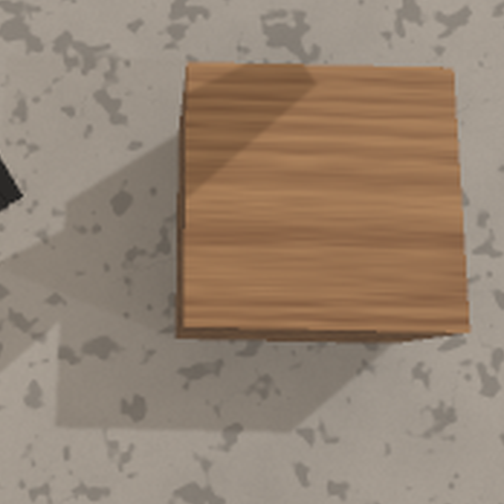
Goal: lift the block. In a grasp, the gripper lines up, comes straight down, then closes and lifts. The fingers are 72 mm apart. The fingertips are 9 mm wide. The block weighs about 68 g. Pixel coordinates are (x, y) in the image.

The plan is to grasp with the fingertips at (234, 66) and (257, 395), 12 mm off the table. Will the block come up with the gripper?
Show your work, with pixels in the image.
Way in: clear.
The fingers overlap it by 37 mm from their tips.
Width at the pads: 47 mm
Once gripped, the pads press on it head-on.
Weight: about 68 g
Center of mass: (300, 216), 10 mm horizontally from the middle of where it's gripped
The pads can hold that.
Answer: Yes.
